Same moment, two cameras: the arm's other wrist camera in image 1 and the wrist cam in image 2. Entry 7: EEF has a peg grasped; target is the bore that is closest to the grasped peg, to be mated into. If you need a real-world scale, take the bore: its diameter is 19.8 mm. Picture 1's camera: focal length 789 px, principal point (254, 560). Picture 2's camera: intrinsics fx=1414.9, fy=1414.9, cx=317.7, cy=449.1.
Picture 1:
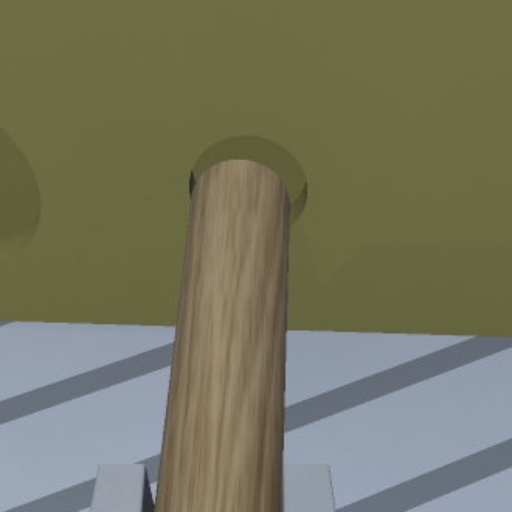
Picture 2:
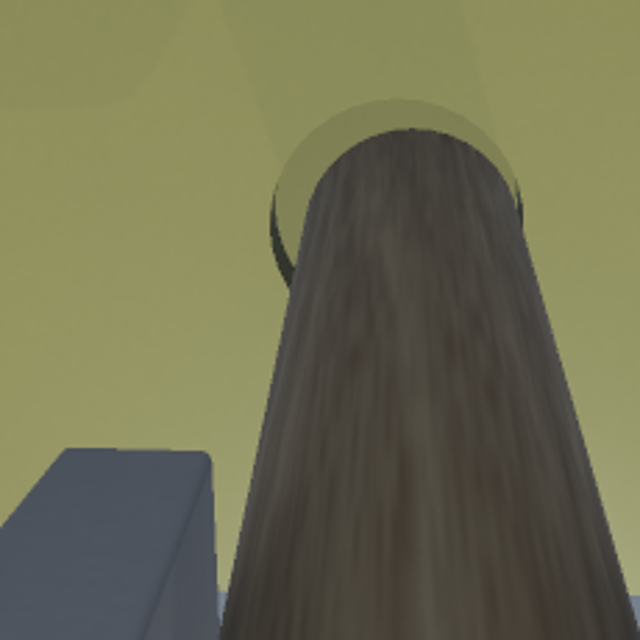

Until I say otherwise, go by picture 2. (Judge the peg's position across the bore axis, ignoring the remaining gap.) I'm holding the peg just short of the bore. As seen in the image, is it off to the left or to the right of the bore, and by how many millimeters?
To the right, 1.1 mm
